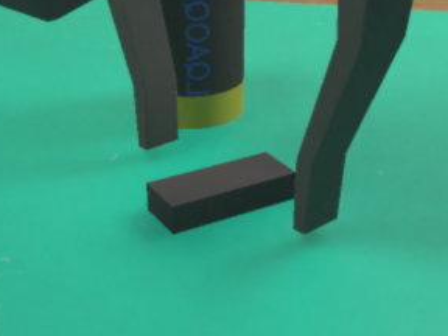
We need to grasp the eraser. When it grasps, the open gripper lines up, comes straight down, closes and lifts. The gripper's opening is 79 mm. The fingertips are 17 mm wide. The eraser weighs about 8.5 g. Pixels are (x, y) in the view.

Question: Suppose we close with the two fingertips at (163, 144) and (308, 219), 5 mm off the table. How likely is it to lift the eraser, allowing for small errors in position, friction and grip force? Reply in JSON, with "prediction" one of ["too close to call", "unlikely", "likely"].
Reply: {"prediction": "likely"}
